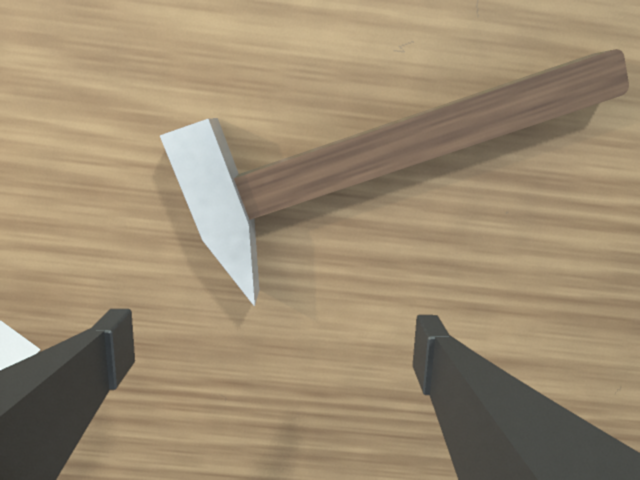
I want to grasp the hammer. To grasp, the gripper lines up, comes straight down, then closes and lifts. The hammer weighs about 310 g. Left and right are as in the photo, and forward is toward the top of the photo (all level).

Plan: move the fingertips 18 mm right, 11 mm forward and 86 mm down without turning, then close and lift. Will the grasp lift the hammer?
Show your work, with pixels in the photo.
Open fingertips: (230, 237) and (417, 241)
Their height above the table: 10 mm
Way in: a finger hits the hammer at (212, 252).
Answer: No
